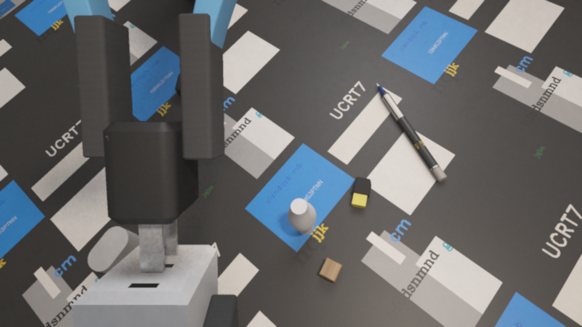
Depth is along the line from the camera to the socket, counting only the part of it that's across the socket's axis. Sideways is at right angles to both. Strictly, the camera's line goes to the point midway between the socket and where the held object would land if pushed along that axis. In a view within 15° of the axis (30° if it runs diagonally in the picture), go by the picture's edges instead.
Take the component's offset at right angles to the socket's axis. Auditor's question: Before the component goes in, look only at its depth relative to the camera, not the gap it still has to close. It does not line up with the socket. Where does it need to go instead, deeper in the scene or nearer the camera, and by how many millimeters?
Nearer the camera, 7.0 mm
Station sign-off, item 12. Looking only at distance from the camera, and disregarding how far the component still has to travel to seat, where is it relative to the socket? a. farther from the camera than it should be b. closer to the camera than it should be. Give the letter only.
a
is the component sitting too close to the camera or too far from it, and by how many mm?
too far from the camera, 7.0 mm
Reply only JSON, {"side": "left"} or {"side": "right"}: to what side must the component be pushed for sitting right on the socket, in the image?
{"side": "left"}
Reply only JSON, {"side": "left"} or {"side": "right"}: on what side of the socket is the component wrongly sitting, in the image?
{"side": "right"}
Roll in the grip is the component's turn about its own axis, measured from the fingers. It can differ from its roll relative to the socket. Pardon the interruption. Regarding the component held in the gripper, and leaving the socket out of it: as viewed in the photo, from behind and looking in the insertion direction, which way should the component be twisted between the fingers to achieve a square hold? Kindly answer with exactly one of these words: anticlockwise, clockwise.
clockwise
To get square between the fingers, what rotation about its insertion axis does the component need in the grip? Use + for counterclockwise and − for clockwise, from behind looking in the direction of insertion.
-6°
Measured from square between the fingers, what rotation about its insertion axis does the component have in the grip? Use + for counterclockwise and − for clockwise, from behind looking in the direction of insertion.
6°
